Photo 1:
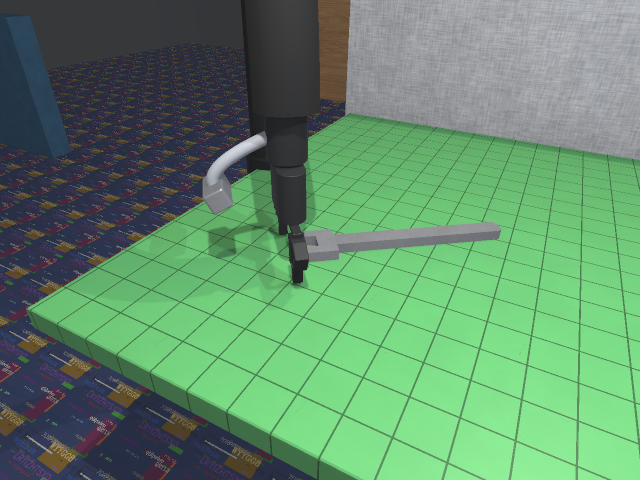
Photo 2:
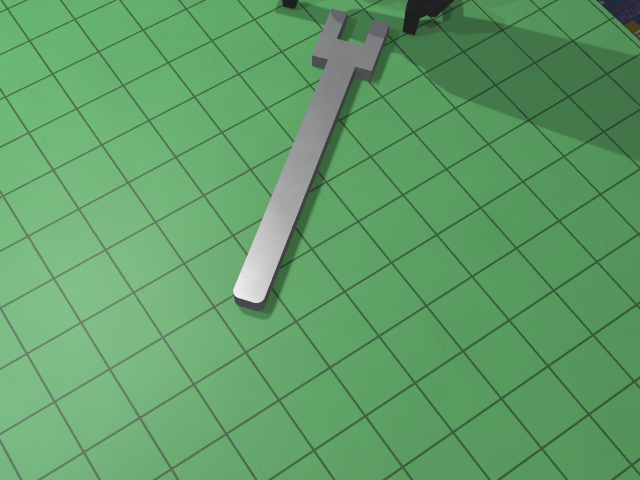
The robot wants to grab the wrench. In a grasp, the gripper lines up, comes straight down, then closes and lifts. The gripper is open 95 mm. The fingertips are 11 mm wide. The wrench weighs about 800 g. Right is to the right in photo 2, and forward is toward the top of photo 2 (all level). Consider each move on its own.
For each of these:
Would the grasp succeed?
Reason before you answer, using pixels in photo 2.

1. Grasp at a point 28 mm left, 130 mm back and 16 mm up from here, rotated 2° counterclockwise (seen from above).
Open fingertips: [258, 116] and [376, 140]
Their height above the table: 19 mm
Way in: clear.
Between the pads: nothing. They close 5 mm short of it.
Answer: No.

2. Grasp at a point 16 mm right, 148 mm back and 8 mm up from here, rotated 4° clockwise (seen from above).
Open fingertips: [315, 136] and [432, 171]
Their height above the table: 11 mm
Way in: a finger hits the wrench at [317, 130].
Answer: No.

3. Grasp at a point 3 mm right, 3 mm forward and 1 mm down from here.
Open fingertips: [299, 2] and [406, 25]
Their height above the table: 3 mm
Way in: clear.
Between the pads: nothing. They close 3 mm to the side of it.
Answer: No.
